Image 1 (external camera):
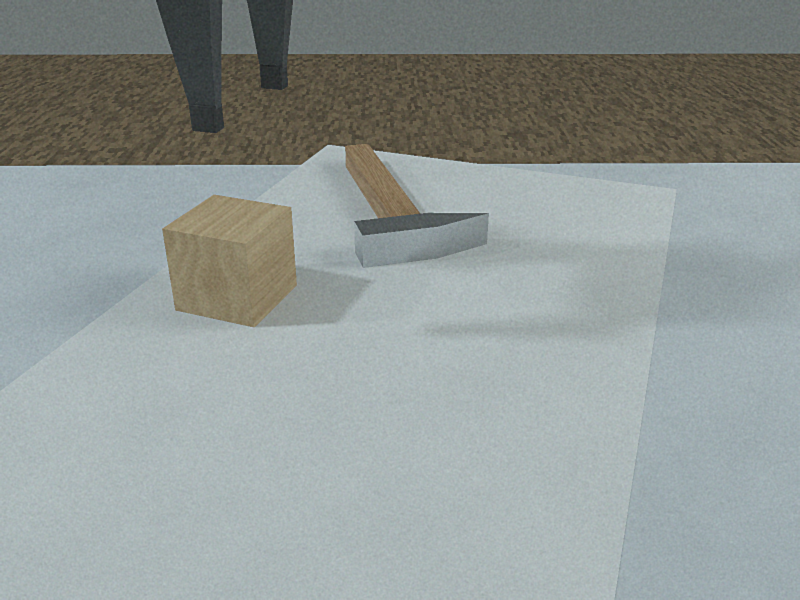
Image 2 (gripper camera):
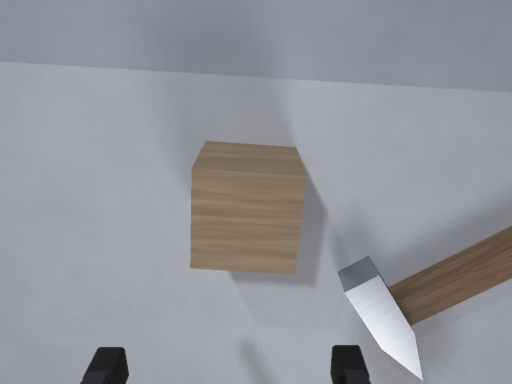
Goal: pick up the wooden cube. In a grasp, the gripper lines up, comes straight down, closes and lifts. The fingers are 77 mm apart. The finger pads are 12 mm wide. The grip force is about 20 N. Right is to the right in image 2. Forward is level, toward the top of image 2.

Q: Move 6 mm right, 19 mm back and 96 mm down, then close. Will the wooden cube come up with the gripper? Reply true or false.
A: false

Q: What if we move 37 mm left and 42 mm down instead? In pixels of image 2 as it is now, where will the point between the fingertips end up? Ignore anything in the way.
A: (157, 293)

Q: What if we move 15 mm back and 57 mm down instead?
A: (236, 301)

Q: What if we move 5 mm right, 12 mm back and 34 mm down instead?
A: (244, 325)

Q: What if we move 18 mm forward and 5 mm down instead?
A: (228, 313)
